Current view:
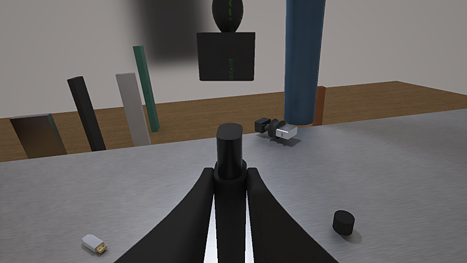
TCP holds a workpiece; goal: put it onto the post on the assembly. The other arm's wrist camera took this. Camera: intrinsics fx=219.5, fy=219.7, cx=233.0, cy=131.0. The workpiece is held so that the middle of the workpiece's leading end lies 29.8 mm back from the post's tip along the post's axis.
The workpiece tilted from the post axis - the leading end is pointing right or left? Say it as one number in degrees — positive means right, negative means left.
0

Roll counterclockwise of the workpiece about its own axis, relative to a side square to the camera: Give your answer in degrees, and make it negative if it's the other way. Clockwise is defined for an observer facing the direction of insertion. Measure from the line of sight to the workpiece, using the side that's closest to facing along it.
-4

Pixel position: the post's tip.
(229, 130)

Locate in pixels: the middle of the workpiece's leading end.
(228, 74)

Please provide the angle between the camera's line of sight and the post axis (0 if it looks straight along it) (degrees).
67

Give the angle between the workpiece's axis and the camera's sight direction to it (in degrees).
81

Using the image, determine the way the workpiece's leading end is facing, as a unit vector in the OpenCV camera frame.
[0.01, 0.92, 0.40]

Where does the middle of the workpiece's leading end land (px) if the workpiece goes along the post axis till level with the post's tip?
(229, 130)
